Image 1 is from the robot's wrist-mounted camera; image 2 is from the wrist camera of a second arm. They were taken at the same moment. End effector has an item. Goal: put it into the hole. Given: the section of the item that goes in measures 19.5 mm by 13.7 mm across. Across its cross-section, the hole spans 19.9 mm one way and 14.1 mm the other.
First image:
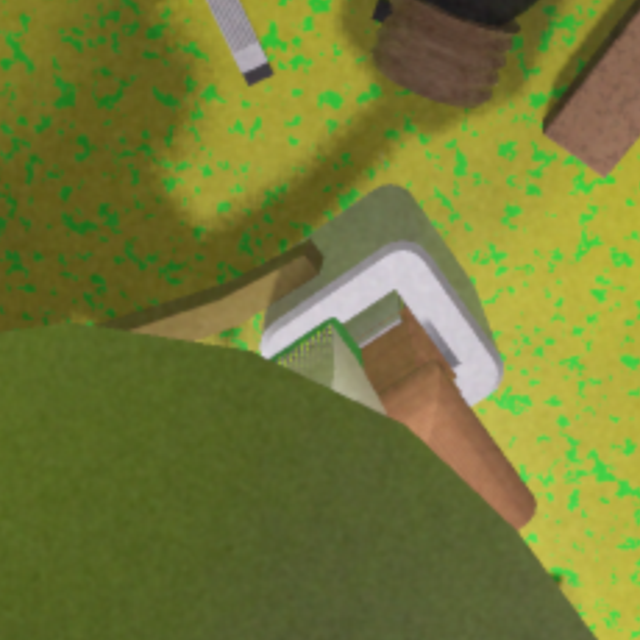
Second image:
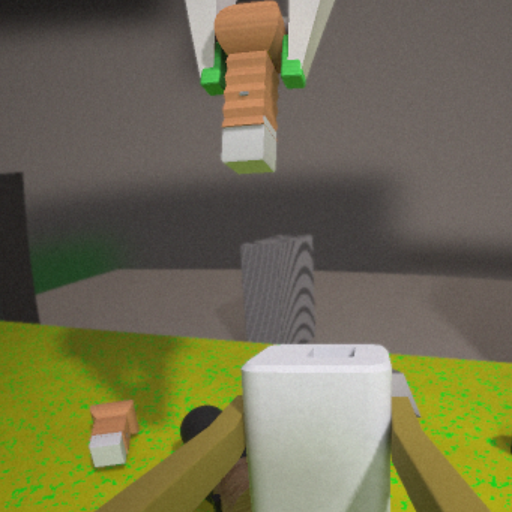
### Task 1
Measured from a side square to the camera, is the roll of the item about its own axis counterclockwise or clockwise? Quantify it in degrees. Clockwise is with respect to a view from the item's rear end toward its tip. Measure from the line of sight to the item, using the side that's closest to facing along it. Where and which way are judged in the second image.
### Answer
14.9 deg clockwise
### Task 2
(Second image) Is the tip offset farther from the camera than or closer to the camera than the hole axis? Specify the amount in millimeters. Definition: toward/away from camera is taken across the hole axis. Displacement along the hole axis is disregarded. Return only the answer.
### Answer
12 mm farther
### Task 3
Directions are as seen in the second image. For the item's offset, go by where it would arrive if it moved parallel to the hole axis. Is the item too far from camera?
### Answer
Yes
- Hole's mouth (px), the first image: [405, 364]
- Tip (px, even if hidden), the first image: [368, 352]
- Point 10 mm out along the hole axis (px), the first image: [408, 382]
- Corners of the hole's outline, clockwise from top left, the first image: [350, 364], [425, 314], [461, 363], [386, 412]
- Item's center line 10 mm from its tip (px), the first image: [370, 376]
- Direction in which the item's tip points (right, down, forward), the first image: [-0.01, -0.44, 0.90]
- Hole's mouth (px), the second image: [332, 351]
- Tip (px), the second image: [249, 167]
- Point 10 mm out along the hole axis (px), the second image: [332, 319]
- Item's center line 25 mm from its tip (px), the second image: [252, 98]
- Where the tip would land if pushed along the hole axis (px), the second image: [250, 348]
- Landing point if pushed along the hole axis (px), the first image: [358, 245]
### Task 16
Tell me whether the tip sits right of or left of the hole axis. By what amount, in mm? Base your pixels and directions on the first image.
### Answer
7 mm left
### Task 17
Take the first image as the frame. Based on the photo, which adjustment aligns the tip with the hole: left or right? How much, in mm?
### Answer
7 mm right
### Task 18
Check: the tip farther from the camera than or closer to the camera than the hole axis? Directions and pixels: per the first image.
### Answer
Closer
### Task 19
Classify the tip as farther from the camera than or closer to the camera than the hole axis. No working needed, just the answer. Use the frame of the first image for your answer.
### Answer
Closer
